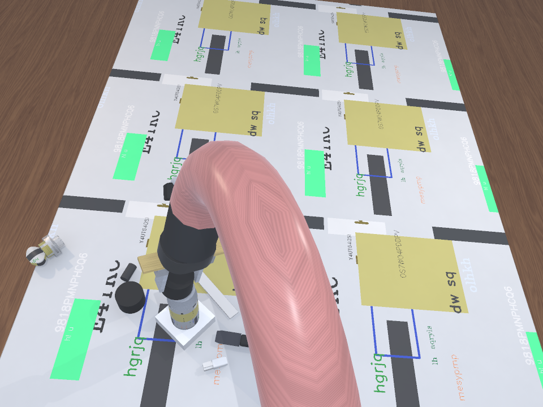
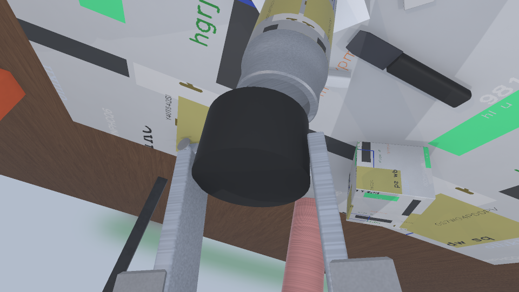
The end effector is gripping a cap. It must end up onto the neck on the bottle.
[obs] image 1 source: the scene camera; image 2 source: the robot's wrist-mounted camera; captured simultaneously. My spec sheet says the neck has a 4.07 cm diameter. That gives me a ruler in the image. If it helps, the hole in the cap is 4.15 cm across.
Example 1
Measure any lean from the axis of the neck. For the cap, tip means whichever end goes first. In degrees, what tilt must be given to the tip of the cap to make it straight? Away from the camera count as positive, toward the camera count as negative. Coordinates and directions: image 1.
+3.2°
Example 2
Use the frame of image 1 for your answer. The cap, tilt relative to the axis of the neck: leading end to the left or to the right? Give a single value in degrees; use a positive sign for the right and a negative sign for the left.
-7.5
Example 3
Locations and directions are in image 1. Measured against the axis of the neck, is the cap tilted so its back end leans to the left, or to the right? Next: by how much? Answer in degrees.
right, 7.5°
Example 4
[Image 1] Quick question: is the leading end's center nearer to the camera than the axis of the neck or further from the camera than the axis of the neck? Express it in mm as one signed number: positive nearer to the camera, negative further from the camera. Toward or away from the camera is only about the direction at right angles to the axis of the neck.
0
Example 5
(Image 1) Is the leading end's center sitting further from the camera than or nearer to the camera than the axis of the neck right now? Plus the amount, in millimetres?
0 mm
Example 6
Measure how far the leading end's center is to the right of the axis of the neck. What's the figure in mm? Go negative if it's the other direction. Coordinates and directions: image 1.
-6
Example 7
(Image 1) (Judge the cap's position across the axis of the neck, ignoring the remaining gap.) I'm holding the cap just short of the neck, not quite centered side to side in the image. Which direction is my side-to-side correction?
Rightward.
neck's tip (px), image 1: [181, 289]
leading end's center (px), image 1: [176, 286]
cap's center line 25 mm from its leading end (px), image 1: [177, 276]
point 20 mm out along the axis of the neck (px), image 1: [180, 283]
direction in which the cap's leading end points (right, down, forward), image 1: [-0.20, 0.64, 0.74]
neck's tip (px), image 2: [275, 105]
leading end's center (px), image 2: [257, 125]
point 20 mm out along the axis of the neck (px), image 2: [266, 138]
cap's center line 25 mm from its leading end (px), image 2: [251, 172]
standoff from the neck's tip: 14 mm
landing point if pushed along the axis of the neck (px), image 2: [263, 103]
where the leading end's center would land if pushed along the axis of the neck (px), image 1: [177, 290]
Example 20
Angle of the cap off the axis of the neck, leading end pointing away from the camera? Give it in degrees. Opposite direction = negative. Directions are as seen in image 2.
4.3
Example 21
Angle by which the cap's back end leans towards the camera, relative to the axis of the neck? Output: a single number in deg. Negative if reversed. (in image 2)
4.3
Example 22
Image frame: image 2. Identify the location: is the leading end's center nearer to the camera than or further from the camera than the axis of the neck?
further
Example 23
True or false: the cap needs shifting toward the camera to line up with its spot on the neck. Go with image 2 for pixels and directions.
True
